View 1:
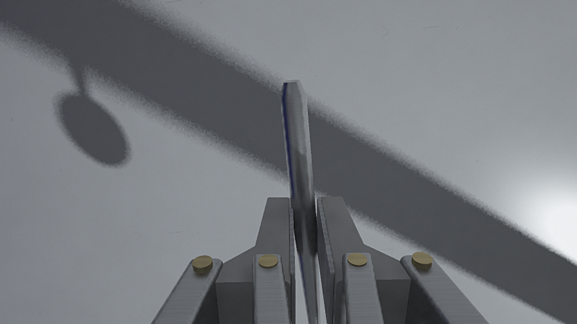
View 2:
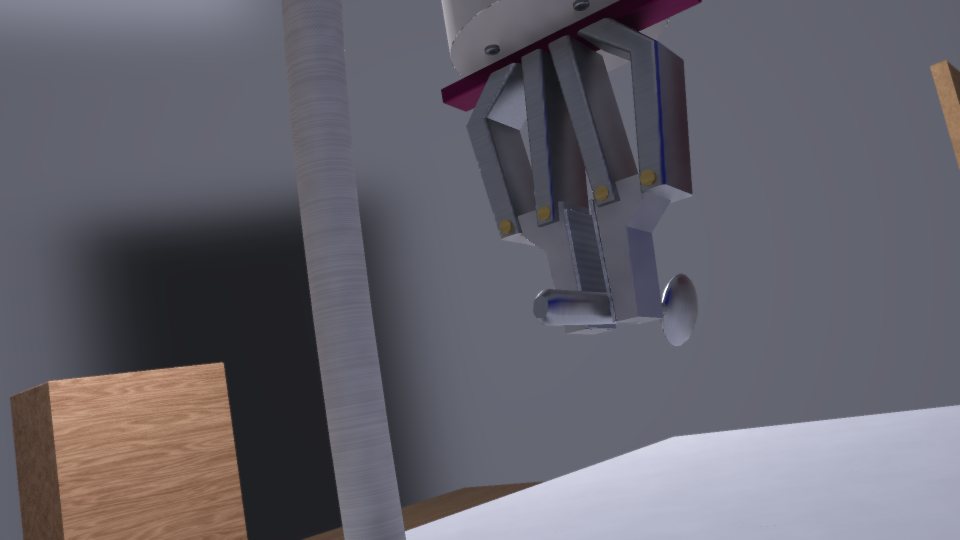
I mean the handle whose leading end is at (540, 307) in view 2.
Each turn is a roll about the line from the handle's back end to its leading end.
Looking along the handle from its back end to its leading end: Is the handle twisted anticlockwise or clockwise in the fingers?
anticlockwise

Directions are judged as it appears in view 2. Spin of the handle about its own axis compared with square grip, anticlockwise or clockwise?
clockwise

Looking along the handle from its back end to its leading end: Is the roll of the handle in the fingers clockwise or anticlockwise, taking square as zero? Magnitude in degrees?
anticlockwise, 17°

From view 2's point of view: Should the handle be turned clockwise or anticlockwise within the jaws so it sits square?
anticlockwise
